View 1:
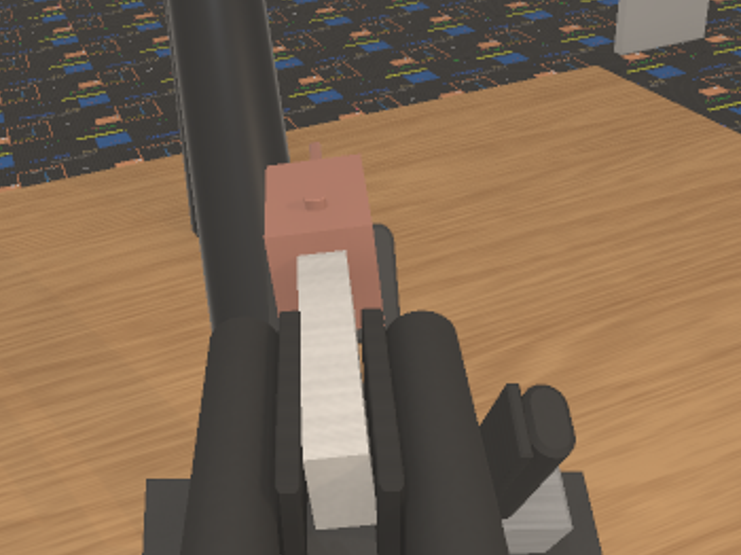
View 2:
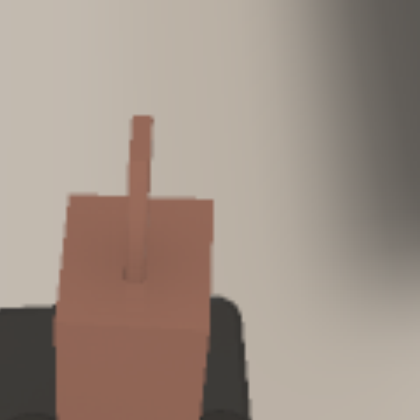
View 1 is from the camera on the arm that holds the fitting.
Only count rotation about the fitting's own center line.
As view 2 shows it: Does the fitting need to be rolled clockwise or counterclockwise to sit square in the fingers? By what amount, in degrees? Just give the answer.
Counterclockwise, 5°
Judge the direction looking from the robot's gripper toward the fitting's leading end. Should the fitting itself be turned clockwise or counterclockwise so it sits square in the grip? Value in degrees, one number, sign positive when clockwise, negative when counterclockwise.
5
